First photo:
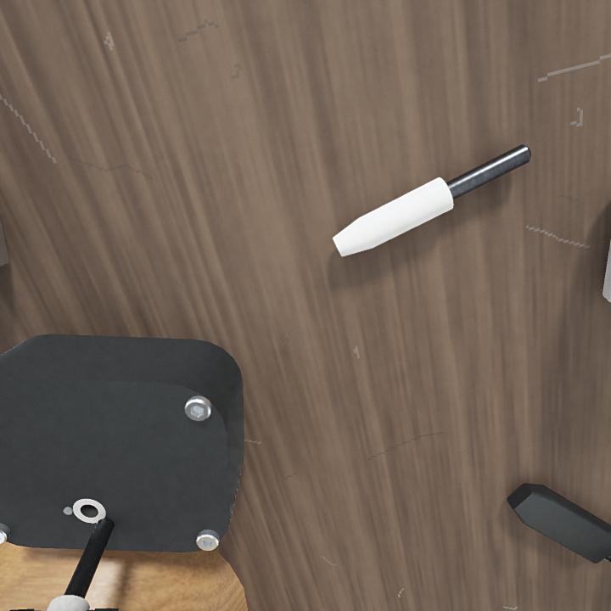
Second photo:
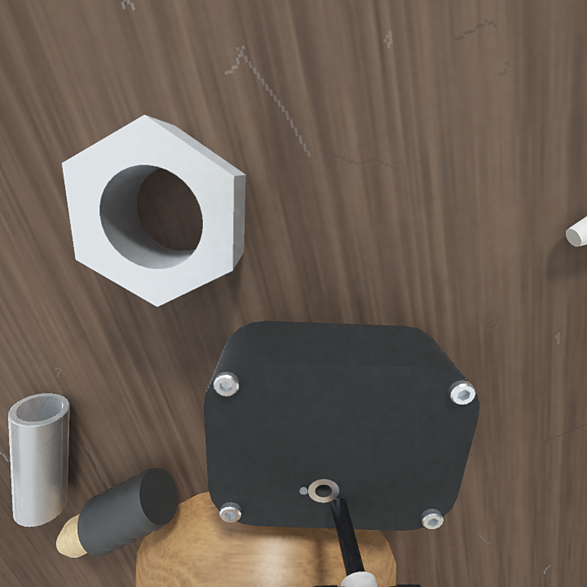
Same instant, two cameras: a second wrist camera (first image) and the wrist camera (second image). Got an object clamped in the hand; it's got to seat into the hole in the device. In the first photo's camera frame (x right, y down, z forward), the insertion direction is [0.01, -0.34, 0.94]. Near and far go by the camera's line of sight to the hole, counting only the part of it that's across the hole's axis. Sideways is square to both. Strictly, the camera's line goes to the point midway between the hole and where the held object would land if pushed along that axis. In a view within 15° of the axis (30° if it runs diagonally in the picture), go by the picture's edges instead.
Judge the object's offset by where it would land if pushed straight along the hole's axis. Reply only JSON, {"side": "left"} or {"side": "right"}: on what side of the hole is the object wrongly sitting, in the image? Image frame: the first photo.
{"side": "right"}

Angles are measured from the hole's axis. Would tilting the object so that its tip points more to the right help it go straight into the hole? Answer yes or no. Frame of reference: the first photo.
yes

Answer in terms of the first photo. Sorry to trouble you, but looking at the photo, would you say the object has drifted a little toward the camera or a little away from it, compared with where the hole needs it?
away

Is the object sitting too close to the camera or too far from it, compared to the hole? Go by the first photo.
Too far

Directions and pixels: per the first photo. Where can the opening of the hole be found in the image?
(89, 510)

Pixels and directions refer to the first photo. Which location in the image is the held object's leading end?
(106, 522)

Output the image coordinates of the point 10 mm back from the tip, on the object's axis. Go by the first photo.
(88, 564)

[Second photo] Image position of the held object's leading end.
(337, 501)

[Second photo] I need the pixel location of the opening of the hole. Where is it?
(323, 490)

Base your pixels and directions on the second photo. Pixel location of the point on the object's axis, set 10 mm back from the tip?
(348, 542)

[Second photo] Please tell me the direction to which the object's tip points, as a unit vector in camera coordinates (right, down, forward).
[-0.11, -0.37, 0.92]

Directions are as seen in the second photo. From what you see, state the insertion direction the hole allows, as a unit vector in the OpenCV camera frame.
[0.01, -0.34, 0.94]

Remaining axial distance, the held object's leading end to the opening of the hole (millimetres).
0 mm

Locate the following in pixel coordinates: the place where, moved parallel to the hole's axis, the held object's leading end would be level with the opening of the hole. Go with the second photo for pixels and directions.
(337, 500)

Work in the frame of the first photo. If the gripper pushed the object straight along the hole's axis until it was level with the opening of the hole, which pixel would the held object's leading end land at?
(107, 521)
